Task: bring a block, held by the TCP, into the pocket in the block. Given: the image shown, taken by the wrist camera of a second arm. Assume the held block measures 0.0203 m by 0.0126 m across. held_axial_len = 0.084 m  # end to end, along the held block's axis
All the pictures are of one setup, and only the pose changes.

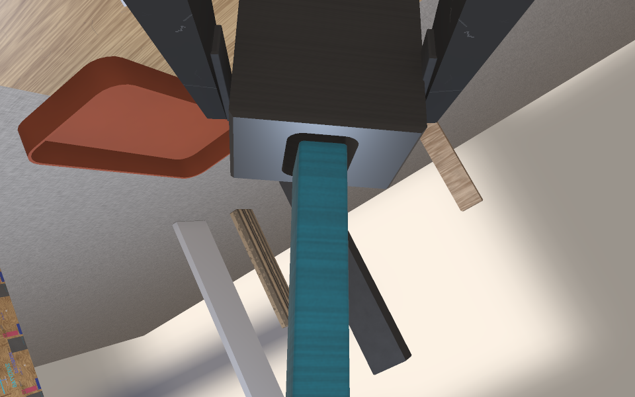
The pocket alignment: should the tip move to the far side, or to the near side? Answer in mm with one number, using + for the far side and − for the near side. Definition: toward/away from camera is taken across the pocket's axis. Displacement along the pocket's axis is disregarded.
+1

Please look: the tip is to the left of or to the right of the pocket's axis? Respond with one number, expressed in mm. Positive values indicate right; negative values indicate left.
0

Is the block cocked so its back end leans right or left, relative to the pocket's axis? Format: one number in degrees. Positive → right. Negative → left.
+1

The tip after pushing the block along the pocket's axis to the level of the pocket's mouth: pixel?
[318, 156]

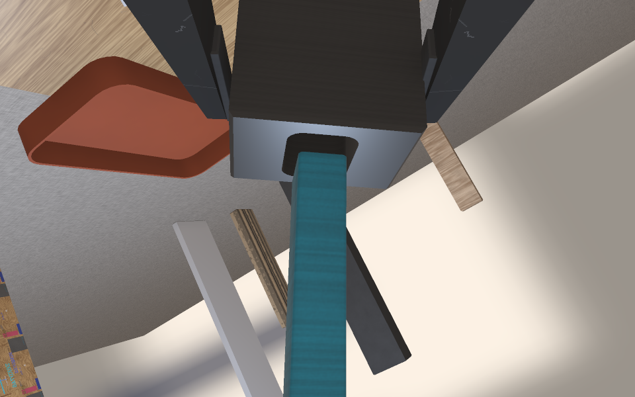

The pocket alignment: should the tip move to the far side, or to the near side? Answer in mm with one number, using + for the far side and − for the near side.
0

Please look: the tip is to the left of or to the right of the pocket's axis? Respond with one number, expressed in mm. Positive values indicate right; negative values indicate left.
0

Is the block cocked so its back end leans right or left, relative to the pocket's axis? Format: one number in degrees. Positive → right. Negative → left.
0

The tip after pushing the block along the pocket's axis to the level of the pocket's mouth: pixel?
[318, 157]

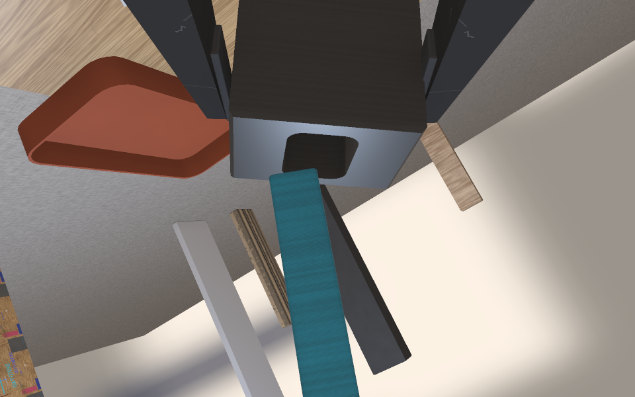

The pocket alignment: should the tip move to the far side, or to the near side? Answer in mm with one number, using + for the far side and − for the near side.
-2

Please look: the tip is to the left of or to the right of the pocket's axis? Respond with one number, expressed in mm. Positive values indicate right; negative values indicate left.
-6

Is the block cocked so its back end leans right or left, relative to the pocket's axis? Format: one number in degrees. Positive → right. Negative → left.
+11

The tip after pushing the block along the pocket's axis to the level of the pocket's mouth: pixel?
[295, 159]

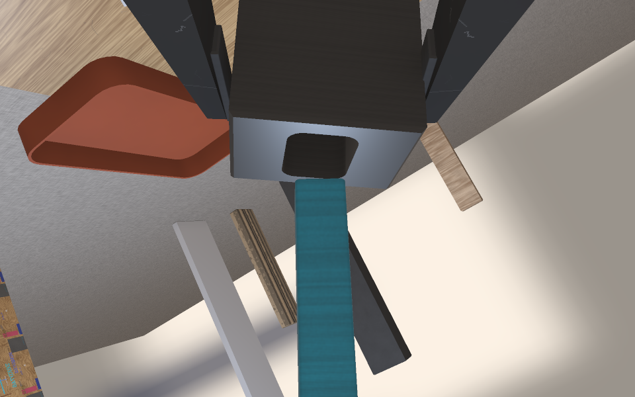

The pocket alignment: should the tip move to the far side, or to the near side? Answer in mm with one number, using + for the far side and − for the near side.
+2

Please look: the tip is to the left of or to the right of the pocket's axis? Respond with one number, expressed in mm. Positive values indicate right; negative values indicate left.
0

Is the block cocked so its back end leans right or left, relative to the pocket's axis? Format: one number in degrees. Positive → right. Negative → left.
+3

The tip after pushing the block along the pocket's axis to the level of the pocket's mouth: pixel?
[319, 154]

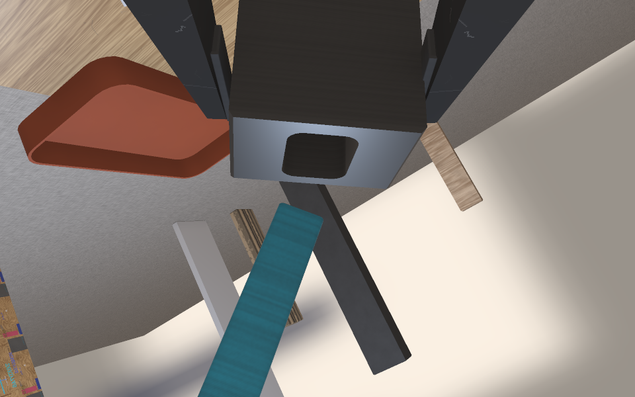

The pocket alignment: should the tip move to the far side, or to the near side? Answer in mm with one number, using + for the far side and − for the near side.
-9

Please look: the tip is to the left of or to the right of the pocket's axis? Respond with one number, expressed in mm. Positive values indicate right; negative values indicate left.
-5

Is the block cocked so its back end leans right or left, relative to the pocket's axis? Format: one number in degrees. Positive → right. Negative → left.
-17

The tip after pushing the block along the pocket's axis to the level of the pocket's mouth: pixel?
[299, 170]

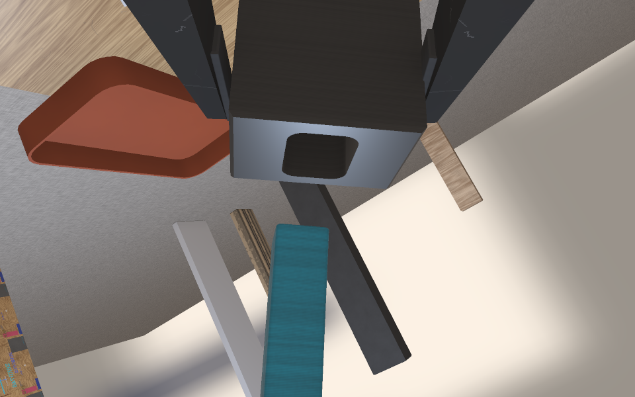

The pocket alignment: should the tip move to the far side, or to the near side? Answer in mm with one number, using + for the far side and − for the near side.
+5

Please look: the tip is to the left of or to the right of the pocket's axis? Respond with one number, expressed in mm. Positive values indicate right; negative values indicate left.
-4

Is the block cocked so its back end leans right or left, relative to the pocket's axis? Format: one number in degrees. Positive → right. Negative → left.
-1

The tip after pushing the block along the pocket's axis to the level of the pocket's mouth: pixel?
[302, 149]
